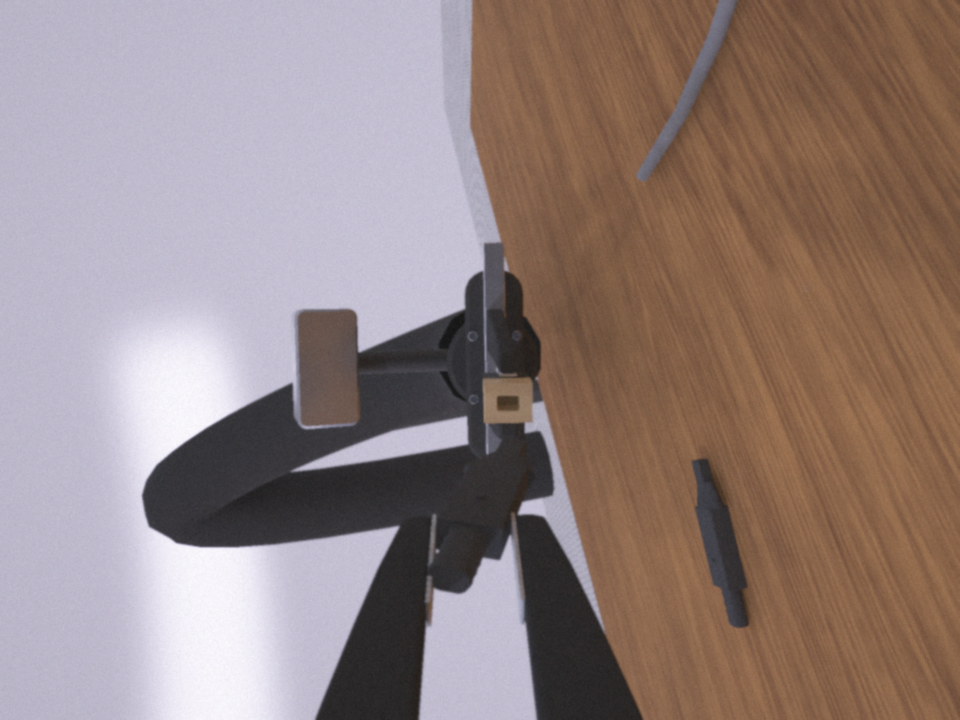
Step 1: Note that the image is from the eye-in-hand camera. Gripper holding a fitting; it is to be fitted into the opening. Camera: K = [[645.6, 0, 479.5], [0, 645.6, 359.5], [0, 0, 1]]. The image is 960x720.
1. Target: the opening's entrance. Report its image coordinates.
(508, 403)

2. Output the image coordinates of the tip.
(514, 446)

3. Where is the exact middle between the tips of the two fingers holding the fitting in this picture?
(473, 524)

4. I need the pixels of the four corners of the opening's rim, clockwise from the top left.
(497, 395), (519, 395), (520, 410), (497, 410)

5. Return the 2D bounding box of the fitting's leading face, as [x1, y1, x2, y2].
[501, 437, 526, 455]

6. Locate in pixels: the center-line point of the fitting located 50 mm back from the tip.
(470, 533)

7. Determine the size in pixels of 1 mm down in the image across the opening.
2.9

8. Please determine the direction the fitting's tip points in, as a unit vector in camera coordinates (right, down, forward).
[0.24, -0.27, 0.93]

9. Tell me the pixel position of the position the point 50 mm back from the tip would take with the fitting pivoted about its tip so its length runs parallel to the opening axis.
(529, 508)

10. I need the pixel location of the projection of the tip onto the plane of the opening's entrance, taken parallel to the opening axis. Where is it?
(507, 422)

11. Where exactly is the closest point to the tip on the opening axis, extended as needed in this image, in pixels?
(514, 424)

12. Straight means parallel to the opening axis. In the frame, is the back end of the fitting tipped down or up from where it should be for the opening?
down

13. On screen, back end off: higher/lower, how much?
Lower, 8°

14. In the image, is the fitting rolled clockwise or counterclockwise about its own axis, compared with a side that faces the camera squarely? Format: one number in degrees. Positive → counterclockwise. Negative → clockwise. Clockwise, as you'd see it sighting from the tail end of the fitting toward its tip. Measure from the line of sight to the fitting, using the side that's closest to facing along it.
21

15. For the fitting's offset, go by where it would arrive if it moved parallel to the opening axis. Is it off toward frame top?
No

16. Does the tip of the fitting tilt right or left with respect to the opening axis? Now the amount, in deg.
right, 15°

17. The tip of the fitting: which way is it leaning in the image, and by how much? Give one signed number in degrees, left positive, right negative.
-15°
